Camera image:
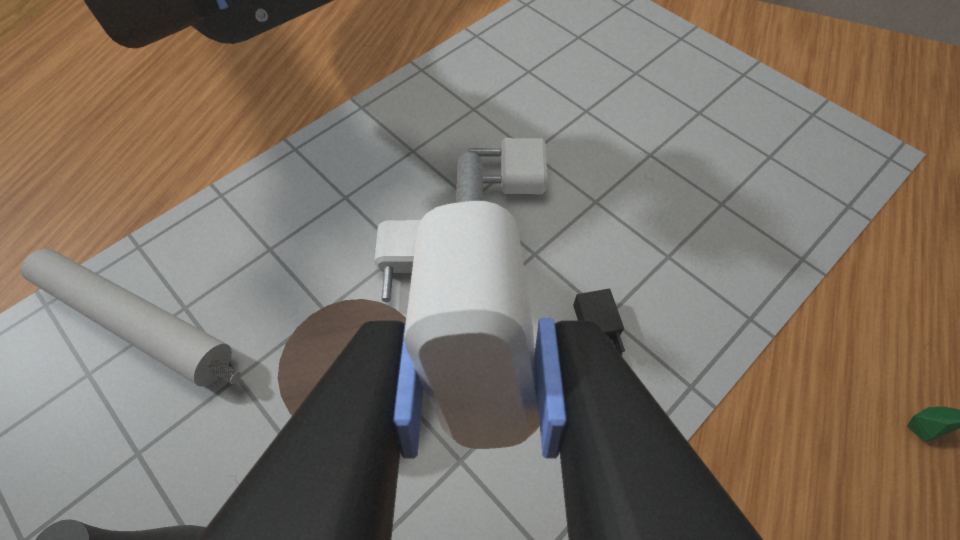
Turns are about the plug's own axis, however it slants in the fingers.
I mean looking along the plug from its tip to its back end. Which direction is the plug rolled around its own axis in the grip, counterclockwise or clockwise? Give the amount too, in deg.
10 degrees clockwise

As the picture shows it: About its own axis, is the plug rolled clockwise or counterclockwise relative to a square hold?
Counterclockwise

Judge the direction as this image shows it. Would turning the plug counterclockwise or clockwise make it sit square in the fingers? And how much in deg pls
10 degrees clockwise
